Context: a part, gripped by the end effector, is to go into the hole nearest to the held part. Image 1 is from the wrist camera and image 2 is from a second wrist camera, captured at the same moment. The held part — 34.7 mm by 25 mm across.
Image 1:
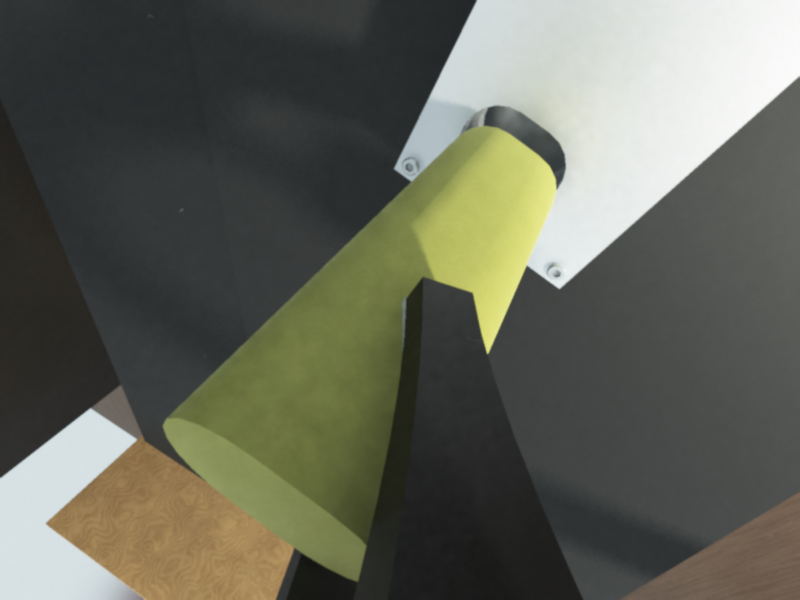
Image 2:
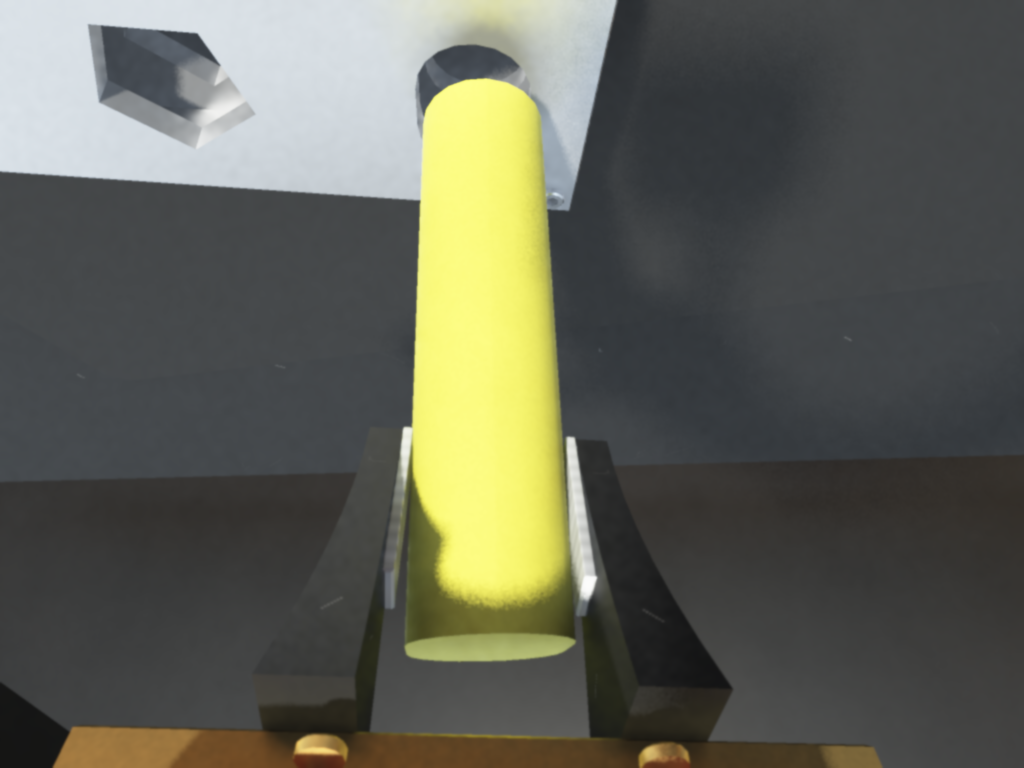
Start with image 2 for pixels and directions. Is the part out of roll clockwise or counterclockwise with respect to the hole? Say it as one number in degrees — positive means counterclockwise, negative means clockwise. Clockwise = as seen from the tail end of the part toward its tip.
-1
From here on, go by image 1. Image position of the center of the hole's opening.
(509, 158)
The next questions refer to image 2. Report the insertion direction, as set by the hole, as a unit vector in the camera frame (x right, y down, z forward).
[0.02, -0.90, 0.44]
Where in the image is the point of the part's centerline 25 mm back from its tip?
(482, 236)
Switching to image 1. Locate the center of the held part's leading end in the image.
(498, 179)
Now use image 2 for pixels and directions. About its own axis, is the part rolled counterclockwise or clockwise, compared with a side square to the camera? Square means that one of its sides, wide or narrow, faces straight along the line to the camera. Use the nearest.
clockwise
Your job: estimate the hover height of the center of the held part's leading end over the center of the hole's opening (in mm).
11.0
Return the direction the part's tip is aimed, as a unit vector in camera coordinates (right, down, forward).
[-0.03, -0.89, 0.45]
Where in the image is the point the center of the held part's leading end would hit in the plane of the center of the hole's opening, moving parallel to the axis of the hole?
(483, 108)
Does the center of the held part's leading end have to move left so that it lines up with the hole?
yes
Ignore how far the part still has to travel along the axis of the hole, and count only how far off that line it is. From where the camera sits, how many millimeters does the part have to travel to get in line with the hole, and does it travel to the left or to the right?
2.4 mm, to the left
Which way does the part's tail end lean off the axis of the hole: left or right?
right
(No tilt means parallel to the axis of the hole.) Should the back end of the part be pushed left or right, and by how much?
Left, 3°
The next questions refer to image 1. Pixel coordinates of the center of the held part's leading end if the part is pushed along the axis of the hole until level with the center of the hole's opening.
(507, 167)
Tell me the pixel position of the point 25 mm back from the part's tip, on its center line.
(471, 219)
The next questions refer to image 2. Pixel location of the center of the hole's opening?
(472, 111)
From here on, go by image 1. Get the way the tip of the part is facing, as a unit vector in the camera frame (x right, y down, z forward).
[0.44, -0.60, 0.67]
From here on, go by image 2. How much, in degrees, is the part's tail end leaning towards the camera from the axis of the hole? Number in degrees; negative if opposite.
1
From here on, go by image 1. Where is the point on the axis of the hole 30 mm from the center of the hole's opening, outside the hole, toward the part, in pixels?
(481, 195)
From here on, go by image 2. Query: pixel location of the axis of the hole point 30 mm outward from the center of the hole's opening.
(465, 216)
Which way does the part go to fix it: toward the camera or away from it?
Away from the camera, 1.2 mm.
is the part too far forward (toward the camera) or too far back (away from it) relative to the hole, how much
too far forward, 1.2 mm
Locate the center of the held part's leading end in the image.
(481, 145)
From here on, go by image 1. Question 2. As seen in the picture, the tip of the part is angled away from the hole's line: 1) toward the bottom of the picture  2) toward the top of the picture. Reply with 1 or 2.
2
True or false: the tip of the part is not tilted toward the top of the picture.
False
